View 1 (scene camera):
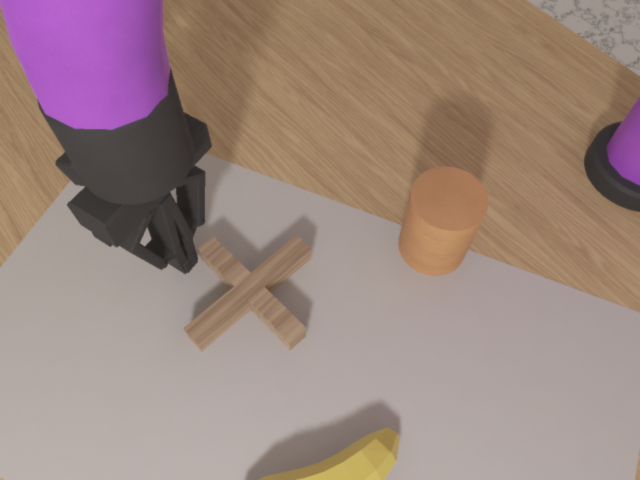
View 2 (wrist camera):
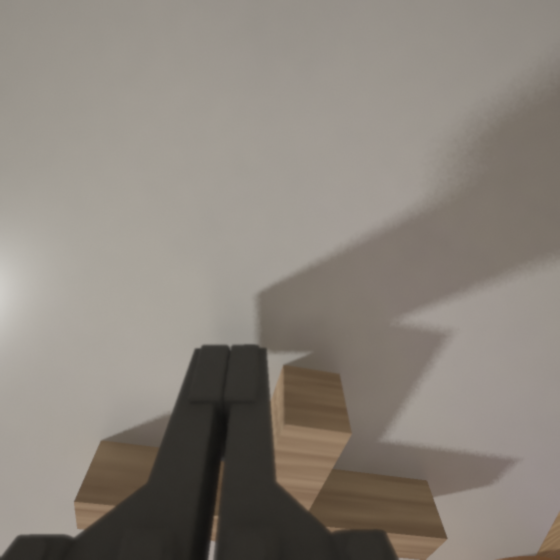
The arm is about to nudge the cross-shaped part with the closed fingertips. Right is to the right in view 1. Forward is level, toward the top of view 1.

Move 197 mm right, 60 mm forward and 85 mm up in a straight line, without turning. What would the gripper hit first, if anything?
The cross-shaped part
